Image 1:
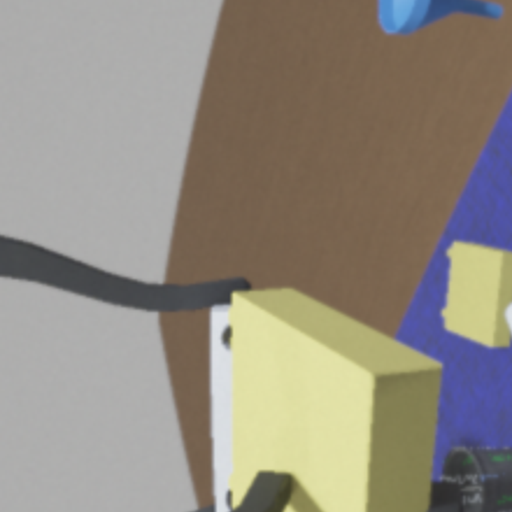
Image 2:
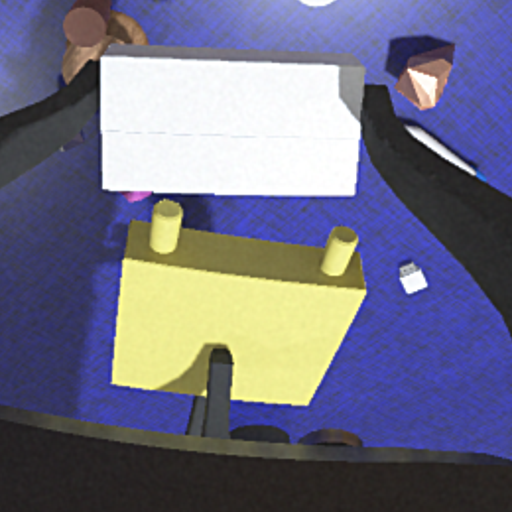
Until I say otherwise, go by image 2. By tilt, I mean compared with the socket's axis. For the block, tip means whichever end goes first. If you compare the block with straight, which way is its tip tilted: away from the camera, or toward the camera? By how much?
Toward the camera, 19 degrees
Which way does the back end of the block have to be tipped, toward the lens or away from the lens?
Toward the lens
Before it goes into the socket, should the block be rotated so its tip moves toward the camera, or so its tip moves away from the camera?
It should be rotated so its tip moves away from the camera.
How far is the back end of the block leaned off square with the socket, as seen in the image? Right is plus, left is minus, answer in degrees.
-10°
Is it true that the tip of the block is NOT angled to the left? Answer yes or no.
yes
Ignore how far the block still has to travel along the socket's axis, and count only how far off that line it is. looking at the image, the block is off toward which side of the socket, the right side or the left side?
the right side
